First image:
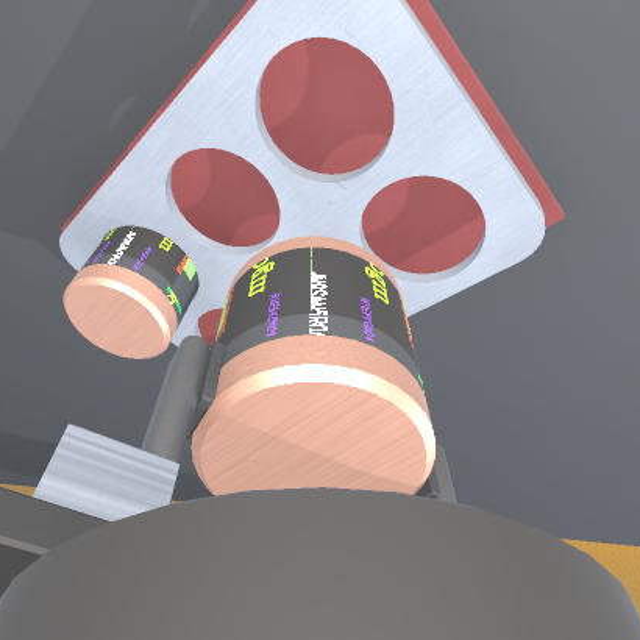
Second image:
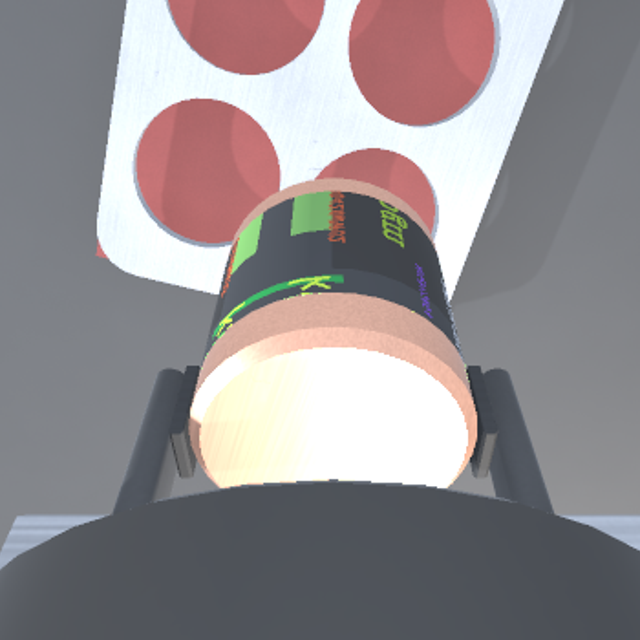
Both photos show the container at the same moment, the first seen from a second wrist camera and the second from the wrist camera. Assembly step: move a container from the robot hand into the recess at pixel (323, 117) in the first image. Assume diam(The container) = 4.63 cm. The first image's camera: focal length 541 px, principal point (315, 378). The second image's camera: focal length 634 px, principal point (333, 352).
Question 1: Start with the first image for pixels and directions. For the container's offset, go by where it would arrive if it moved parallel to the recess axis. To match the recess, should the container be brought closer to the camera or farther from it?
Closer
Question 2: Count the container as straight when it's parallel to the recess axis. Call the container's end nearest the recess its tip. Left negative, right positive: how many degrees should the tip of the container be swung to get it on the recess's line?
7.8°
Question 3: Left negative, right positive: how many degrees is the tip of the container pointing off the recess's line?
-7.8°
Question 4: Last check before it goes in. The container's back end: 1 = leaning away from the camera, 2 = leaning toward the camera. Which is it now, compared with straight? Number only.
2
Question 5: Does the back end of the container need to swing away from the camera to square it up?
Yes
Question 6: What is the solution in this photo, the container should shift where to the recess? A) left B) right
A
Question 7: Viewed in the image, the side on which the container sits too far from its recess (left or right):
Right
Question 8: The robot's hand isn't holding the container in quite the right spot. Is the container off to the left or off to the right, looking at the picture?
It's off to the right.
